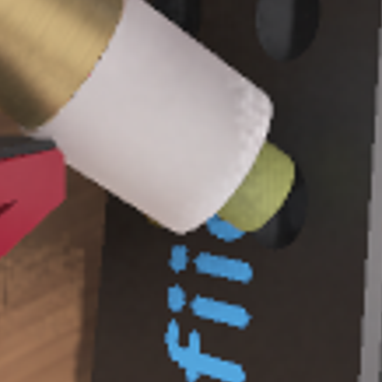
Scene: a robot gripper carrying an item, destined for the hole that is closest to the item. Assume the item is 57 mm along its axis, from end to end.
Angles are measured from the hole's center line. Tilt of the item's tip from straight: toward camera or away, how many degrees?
Toward, 15°

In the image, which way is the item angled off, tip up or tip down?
Tip down

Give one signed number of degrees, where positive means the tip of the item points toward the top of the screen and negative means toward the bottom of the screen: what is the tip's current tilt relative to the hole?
-29

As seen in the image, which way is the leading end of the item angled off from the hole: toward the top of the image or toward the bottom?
bottom

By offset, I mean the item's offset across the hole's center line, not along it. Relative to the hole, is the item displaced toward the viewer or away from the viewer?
Toward the viewer
